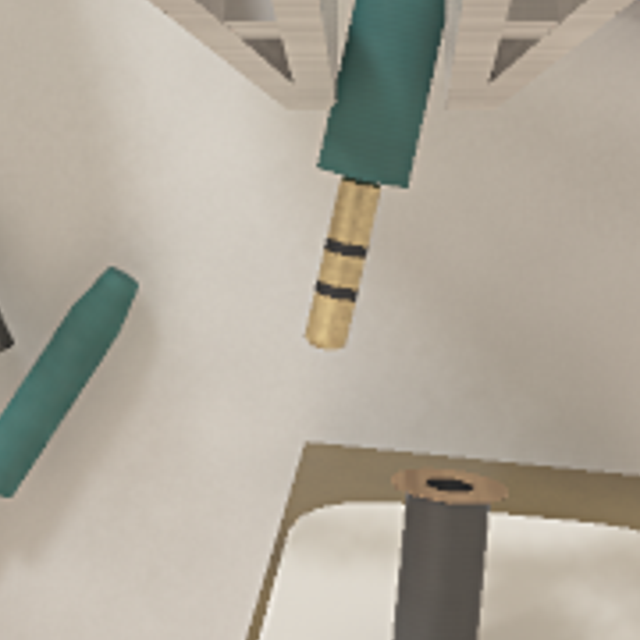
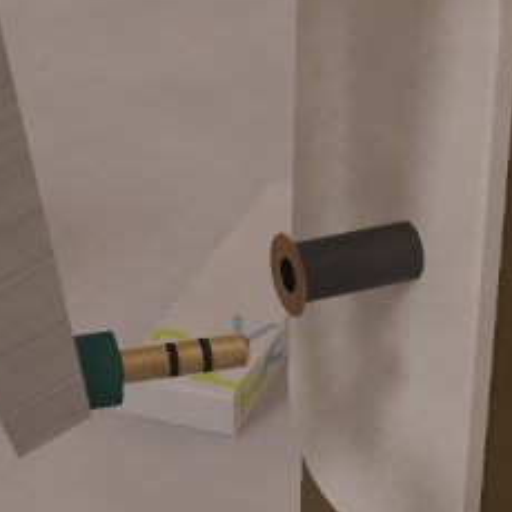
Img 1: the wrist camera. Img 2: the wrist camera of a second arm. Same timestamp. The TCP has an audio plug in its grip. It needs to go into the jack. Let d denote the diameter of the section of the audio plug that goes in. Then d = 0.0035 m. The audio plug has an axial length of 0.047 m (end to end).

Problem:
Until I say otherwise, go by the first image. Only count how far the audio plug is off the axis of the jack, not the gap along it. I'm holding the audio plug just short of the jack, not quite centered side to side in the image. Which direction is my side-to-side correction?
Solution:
Rightward.
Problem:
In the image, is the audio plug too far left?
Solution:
Yes
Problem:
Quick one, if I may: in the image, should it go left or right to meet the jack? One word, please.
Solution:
right
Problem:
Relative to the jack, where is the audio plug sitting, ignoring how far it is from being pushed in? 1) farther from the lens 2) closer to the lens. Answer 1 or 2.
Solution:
1
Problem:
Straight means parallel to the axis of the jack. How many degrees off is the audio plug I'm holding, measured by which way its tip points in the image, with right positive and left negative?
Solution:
-7°
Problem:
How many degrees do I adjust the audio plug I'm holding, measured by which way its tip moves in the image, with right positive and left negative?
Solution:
7°
